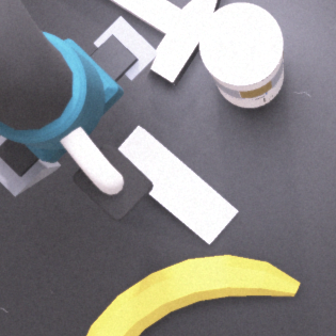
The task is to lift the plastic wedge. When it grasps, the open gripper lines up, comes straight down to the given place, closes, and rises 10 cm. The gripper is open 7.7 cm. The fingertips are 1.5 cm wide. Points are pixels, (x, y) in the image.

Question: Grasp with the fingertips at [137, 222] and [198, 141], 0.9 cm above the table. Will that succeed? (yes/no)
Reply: yes
